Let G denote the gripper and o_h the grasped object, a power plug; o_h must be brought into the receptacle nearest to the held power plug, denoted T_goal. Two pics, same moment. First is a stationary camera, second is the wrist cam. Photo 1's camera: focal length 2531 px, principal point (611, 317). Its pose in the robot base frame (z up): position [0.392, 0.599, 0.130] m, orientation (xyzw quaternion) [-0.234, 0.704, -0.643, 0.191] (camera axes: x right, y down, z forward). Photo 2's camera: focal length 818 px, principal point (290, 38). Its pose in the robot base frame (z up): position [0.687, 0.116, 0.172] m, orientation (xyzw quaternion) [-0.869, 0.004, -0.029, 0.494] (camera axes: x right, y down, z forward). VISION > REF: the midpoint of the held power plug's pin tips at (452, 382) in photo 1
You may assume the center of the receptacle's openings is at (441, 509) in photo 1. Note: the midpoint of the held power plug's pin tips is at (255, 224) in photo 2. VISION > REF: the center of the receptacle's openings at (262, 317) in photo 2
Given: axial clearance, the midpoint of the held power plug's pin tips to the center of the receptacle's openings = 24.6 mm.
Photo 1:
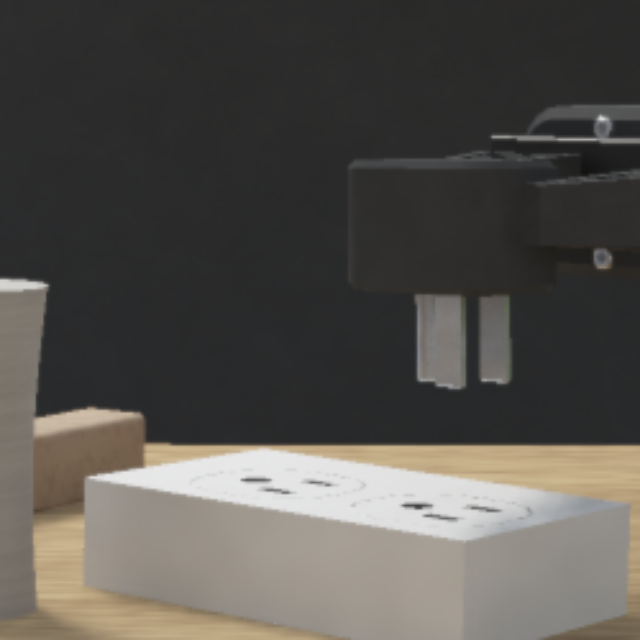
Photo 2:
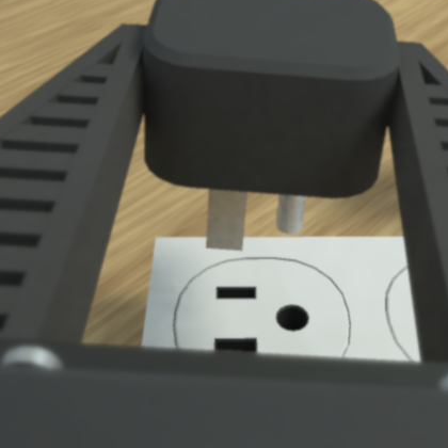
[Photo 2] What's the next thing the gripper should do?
Tilt the power plug's rear end 2° to the left, pivoting on its bottom. Twist it 4° anticlockwise, as seen from its rear end. Shift the power plug 1.9 mm to the right. Then slide it straight in.
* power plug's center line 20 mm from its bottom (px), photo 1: (452, 277)
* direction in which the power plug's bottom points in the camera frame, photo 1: [0.00, 1.00, 0.08]
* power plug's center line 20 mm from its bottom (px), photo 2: (263, 135)
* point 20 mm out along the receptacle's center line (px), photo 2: (265, 242)
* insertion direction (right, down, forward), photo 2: [-0.05, 0.86, 0.51]
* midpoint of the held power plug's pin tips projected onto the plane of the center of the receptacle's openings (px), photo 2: (252, 318)
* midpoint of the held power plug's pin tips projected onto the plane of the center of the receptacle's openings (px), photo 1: (449, 510)
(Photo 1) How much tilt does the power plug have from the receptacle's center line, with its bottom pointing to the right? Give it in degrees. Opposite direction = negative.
+2
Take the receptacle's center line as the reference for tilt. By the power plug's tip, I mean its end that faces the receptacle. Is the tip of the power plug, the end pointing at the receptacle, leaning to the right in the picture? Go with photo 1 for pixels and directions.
Yes
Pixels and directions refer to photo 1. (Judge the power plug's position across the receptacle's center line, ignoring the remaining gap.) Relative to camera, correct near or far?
Far
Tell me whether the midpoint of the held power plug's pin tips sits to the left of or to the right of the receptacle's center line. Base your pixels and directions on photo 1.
right
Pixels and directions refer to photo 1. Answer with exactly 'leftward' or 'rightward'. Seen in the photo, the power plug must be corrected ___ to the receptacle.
leftward
